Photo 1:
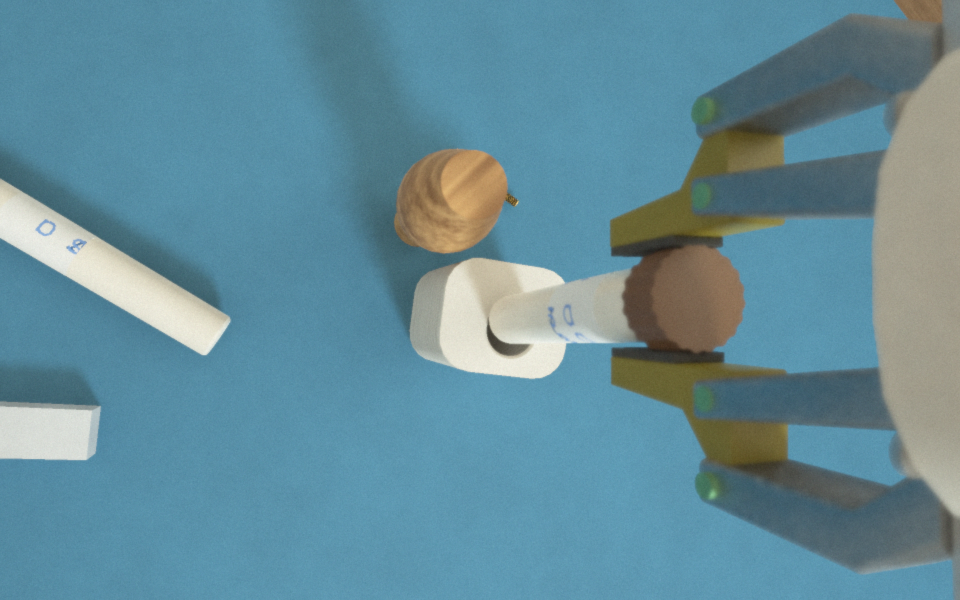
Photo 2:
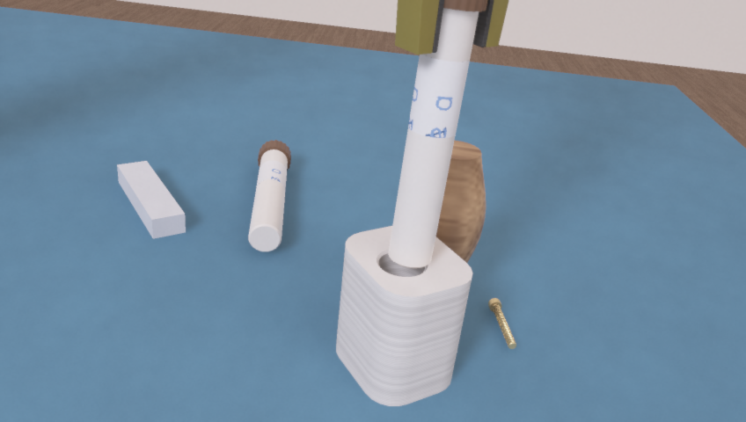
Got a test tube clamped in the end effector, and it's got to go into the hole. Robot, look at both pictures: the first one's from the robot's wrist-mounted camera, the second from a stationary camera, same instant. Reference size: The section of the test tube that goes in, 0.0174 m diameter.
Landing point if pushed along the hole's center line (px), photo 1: (510, 319)
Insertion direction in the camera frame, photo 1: [-0.29, 0.02, 0.96]
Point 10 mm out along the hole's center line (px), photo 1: (521, 331)
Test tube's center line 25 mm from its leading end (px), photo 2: (419, 202)

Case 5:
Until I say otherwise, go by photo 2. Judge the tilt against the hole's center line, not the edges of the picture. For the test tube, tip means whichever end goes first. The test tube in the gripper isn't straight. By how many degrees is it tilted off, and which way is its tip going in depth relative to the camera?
2°, tip toward the camera

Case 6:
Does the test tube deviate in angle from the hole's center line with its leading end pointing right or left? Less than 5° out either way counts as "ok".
ok
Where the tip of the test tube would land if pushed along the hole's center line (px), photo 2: (409, 259)
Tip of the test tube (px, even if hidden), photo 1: (510, 319)
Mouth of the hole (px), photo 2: (402, 262)

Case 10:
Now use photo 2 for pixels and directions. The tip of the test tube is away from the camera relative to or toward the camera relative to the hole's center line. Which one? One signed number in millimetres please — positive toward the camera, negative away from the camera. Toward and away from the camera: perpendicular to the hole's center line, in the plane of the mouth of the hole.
-3

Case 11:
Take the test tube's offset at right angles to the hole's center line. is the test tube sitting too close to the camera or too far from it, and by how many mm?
too far from the camera, 3 mm
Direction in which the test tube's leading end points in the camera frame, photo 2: [-0.13, 0.89, 0.43]
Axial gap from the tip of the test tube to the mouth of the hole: 1 mm
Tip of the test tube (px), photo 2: (409, 258)

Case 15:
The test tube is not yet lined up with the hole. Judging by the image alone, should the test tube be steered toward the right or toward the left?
Toward the left

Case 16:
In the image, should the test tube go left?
Yes
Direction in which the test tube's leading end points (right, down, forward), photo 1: [-0.28, 0.07, 0.96]
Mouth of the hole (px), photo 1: (511, 330)

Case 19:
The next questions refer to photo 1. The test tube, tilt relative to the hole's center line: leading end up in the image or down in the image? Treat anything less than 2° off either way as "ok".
Down

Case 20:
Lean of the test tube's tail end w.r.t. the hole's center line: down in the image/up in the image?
Up
